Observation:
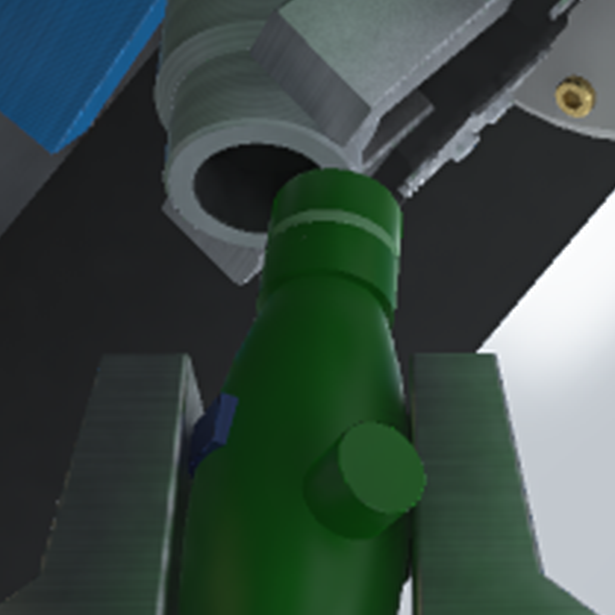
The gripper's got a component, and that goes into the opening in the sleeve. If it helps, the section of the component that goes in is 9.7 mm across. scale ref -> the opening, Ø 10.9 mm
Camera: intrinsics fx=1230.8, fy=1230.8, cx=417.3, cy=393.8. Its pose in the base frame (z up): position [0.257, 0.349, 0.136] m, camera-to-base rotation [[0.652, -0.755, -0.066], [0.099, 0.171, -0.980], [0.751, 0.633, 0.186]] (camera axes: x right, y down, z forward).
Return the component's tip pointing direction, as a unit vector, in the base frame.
[0.61, -0.70, -0.37]
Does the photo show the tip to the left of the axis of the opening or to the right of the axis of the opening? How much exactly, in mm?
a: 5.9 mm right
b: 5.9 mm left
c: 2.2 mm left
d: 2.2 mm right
a
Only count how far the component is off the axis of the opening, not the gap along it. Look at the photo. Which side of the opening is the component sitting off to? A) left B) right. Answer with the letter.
B
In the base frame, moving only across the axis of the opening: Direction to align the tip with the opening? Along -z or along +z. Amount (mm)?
2.5 mm -z
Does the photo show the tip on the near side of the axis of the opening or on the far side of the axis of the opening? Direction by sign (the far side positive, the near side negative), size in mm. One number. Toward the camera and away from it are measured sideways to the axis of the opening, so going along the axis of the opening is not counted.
-5.4
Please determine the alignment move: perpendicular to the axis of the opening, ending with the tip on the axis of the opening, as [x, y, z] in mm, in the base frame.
[-6.3, -4.1, -2.5]
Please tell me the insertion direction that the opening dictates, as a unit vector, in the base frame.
[0.60, -0.65, -0.46]
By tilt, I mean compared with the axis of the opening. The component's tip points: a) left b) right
b
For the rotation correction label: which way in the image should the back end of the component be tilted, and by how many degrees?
Right, 4°
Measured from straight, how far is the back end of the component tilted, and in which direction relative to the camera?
4°, toward the camera
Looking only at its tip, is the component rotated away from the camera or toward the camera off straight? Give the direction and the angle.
Away from the camera, 4°
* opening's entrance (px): (263, 191)
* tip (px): (337, 212)
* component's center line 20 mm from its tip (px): (310, 435)
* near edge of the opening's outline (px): (263, 144)
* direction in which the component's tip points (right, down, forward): [0.05, -0.82, 0.58]
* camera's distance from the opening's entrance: 10.2 cm
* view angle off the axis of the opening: 50°
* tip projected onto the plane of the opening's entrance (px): (339, 150)
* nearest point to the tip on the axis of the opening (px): (259, 252)
